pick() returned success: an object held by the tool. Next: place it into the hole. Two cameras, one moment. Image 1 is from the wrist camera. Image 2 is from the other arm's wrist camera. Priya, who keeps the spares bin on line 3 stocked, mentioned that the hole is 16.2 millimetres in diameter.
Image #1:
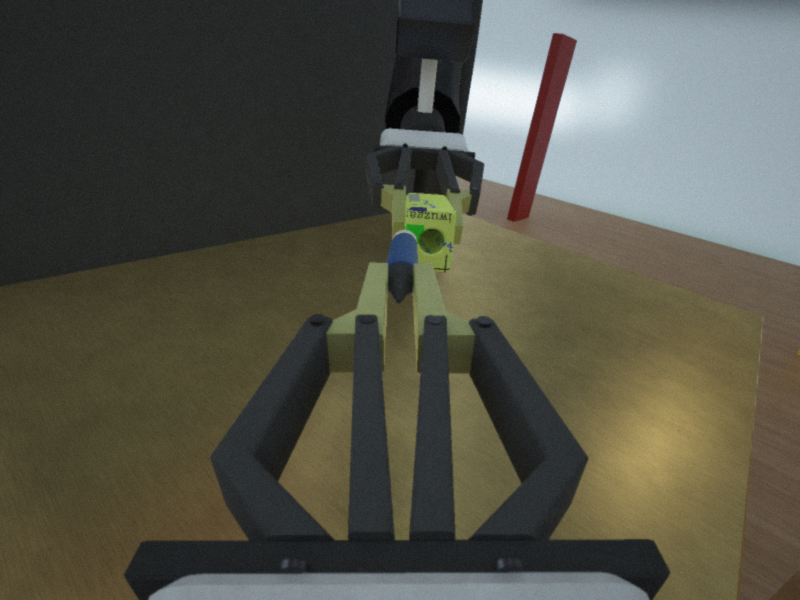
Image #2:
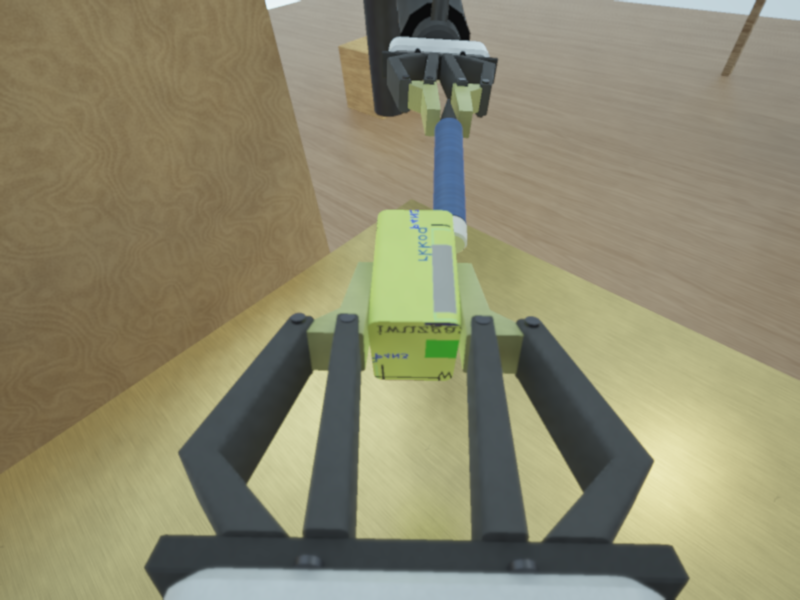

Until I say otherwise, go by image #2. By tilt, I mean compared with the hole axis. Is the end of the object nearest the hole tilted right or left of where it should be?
left
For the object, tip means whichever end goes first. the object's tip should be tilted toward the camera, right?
yes
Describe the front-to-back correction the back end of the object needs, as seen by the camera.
Leaning away from the camera
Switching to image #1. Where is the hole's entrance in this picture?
[431, 241]
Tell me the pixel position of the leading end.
[404, 242]
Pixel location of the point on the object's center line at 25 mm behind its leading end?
[403, 250]
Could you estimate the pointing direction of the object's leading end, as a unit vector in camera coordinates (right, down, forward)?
[0.01, -0.31, 0.95]
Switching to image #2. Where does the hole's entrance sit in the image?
[411, 244]
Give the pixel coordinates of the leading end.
[449, 245]
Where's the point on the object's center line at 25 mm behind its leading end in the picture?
[449, 205]
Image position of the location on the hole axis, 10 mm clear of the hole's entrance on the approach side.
[411, 229]
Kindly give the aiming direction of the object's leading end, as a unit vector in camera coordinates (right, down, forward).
[-0.05, 0.83, -0.55]
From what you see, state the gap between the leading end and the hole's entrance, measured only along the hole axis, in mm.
1.0
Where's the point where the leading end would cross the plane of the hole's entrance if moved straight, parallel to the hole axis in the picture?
[449, 246]
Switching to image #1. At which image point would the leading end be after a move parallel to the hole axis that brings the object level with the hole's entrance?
[404, 241]
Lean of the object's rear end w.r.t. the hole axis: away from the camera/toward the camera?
Toward
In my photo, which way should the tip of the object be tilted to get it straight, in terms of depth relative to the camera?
Toward the camera
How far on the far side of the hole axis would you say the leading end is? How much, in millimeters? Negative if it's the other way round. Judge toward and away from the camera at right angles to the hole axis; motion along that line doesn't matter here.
-2.9
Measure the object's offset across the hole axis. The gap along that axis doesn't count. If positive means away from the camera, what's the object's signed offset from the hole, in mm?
-2.9 mm
